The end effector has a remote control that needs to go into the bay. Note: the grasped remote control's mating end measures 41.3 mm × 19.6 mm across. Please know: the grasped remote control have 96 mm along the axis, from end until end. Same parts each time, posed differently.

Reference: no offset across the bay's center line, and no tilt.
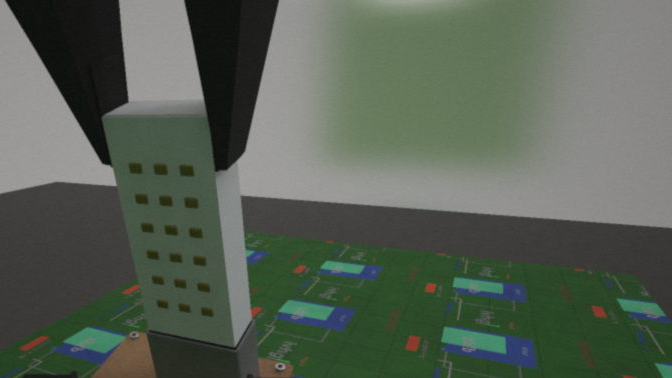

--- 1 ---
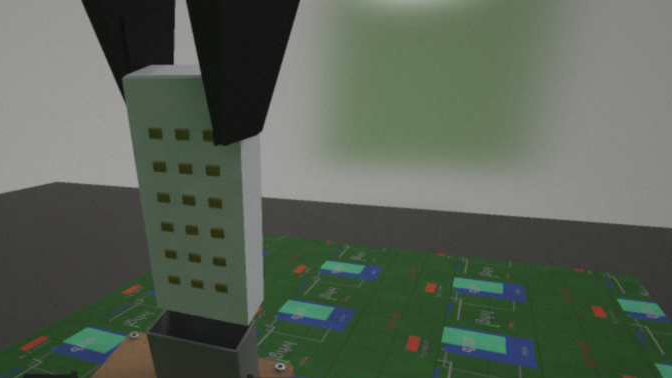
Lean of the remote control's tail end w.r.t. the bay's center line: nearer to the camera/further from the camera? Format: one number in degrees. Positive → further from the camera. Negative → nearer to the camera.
0.1

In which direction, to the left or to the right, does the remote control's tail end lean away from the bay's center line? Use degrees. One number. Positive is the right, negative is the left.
2.4

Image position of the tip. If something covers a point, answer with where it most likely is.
(210, 304)

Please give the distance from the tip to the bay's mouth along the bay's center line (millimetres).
11.2 mm

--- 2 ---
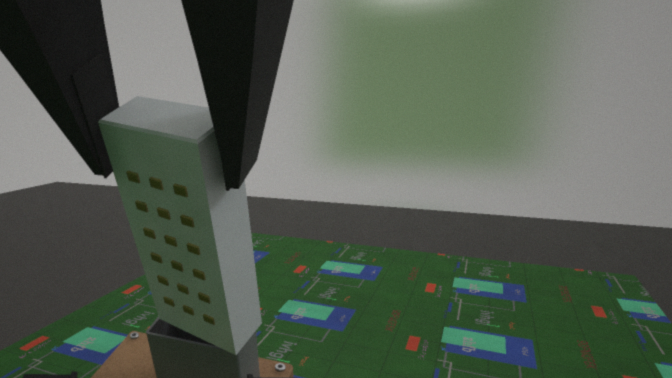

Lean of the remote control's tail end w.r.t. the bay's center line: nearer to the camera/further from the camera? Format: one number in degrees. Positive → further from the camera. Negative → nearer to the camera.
-10.0

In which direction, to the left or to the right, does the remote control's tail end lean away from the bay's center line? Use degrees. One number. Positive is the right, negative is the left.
-3.0

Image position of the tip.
(209, 322)

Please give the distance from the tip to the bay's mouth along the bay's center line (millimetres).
3.6 mm
